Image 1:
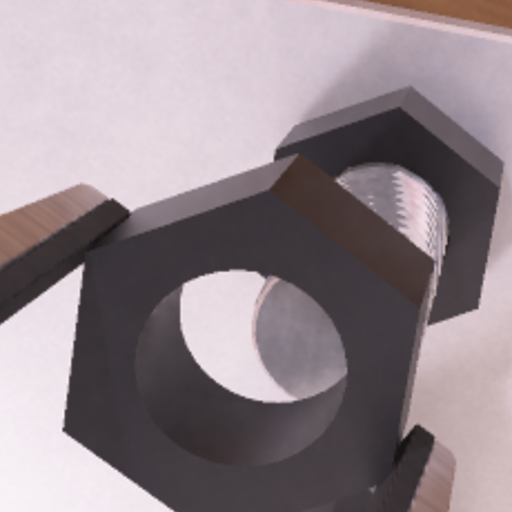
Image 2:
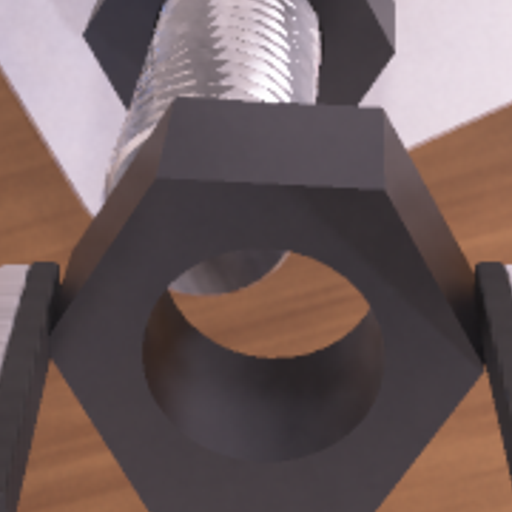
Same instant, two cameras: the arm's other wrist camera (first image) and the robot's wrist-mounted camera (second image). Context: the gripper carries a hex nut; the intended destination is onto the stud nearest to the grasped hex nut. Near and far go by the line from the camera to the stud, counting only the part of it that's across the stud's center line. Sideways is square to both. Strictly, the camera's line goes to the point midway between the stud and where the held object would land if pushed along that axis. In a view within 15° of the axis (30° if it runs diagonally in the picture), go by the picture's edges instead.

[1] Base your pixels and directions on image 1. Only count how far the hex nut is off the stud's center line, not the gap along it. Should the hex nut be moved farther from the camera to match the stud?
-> Yes

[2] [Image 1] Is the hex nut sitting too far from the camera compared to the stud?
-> No

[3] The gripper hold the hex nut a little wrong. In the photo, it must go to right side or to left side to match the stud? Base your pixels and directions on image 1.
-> Right side

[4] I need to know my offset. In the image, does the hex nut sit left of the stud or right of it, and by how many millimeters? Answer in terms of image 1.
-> Left of it, 5.5 mm
